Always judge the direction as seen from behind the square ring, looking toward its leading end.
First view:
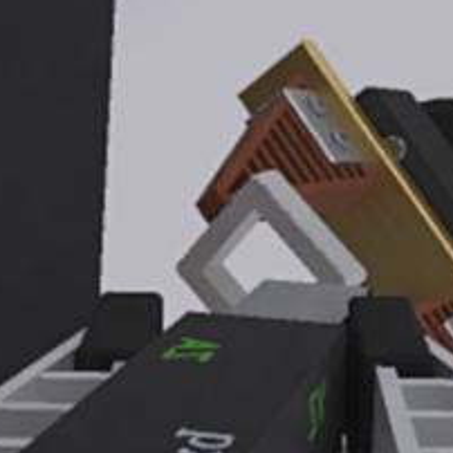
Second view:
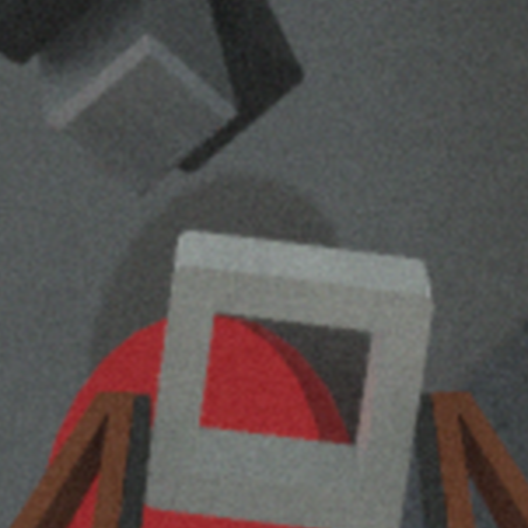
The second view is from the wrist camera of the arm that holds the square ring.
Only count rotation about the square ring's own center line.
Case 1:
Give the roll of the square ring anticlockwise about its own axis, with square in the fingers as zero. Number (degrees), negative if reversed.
-8
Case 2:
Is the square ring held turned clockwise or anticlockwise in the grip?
Clockwise
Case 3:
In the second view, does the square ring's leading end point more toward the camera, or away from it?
Away
